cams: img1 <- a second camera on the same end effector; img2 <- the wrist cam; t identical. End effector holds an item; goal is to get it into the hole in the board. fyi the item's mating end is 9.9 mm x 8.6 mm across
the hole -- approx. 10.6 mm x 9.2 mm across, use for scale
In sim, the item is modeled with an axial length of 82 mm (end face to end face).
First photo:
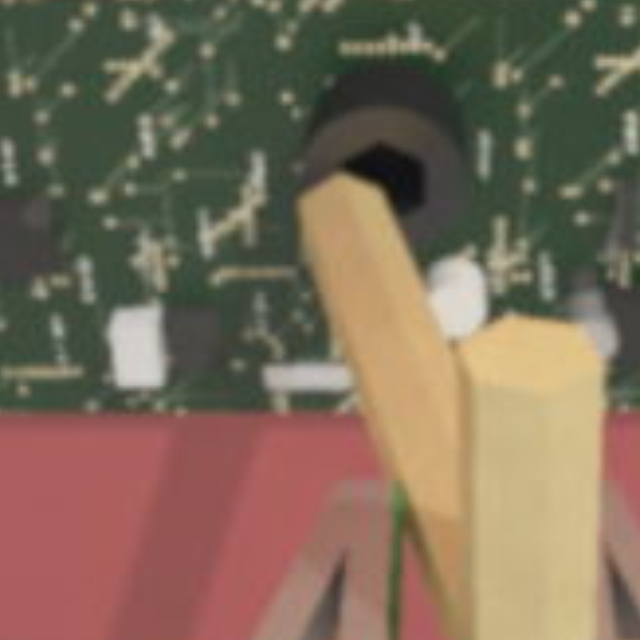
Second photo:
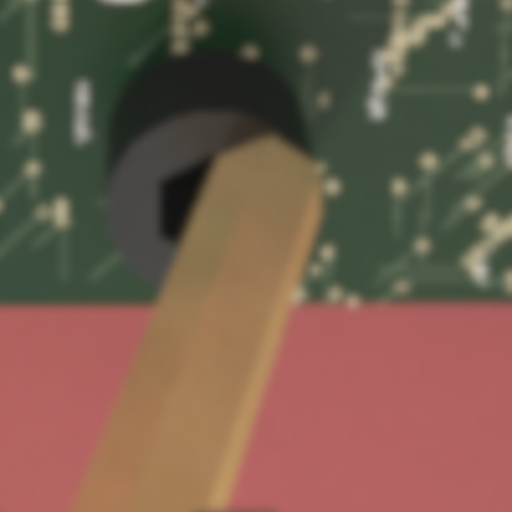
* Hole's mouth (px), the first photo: (382, 183)
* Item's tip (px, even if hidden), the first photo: (339, 212)
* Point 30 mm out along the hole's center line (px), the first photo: (369, 325)
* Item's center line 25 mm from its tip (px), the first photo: (384, 324)
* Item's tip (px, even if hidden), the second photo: (270, 185)
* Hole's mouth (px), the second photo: (213, 208)
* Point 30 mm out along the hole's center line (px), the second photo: (231, 401)
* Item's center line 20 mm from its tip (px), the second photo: (225, 306)
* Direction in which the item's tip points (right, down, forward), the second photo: [0.18, -0.53, 0.83]
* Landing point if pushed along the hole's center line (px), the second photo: (269, 178)
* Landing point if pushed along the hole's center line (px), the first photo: (340, 207)

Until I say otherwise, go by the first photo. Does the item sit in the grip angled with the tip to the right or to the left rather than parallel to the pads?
Left

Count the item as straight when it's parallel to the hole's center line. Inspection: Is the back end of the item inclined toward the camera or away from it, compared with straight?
The back end is inclined 2° toward the camera.

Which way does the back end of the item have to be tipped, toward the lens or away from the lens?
Away from the lens

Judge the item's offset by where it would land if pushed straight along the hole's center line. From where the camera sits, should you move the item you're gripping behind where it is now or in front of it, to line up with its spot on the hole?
In front

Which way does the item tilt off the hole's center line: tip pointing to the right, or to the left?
Left
